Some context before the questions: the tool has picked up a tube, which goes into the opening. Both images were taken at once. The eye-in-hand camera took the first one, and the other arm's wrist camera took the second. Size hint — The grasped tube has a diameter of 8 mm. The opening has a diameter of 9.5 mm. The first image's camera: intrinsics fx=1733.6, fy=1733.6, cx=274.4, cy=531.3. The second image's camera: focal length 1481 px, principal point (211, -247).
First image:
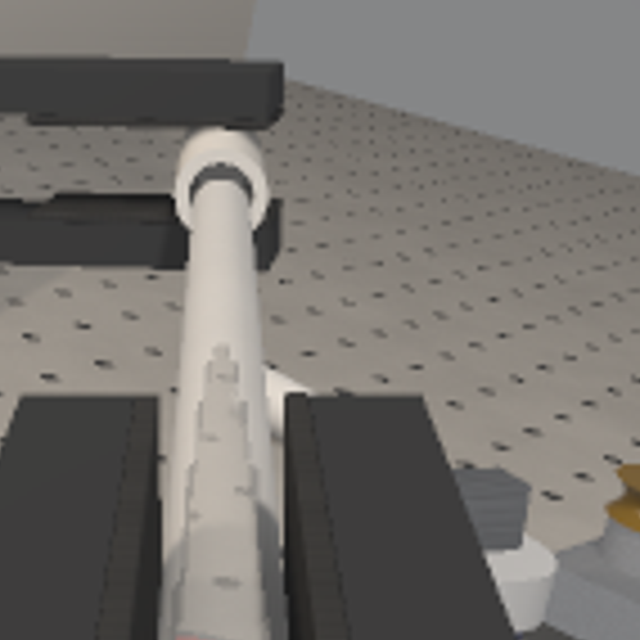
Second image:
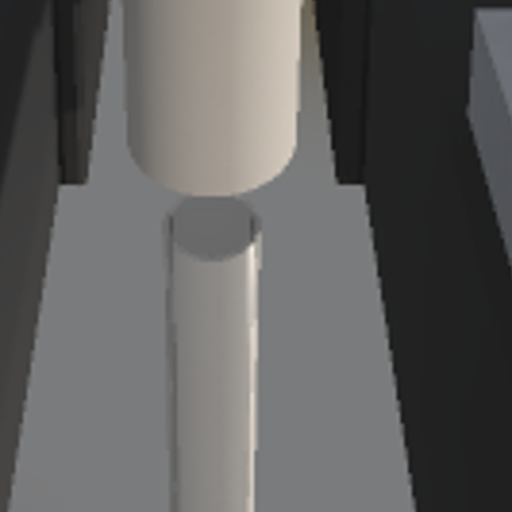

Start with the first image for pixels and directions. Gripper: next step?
It's lined up and straight, so slide it straight in.
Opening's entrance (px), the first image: (221, 195)
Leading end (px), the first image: (221, 208)
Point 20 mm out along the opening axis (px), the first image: (221, 221)
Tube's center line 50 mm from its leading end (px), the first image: (221, 287)
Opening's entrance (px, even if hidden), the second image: (211, 134)
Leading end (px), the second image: (211, 224)
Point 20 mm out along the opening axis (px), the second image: (211, 308)
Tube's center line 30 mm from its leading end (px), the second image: (211, 458)
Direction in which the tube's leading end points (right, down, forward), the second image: [0.00, -0.88, -0.48]
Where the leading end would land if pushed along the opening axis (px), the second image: (211, 134)
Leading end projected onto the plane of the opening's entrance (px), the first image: (221, 195)
